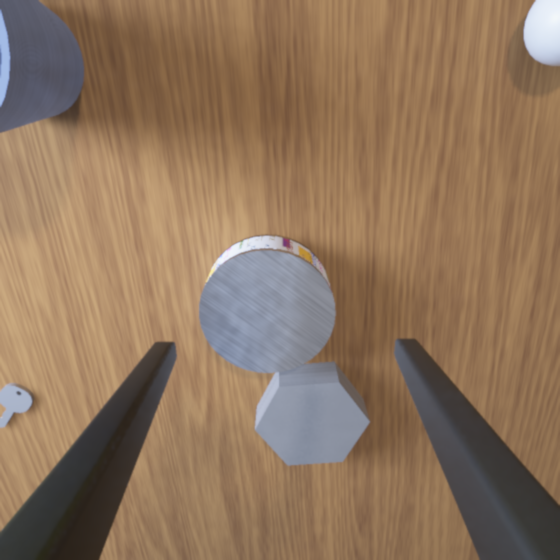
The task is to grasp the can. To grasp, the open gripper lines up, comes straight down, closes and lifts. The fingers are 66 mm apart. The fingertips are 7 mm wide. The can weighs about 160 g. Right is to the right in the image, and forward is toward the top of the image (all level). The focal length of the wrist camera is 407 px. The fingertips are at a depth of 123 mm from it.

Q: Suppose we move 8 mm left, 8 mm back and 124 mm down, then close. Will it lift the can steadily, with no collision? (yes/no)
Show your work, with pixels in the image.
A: Open fingertips: (214, 249) and (325, 247)
Their height above the table: 31 mm
Way in: clear.
The fingers overlap it by 4 mm from their tips.
They meet a corner or a slope.
That's too steep for friction to hold.
Answer: no

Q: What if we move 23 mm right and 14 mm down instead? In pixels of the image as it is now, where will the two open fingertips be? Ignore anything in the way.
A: (256, 327) and (453, 324)

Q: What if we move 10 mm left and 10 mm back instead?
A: (147, 377) and (359, 375)

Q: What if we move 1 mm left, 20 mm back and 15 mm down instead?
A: (187, 375) and (373, 373)
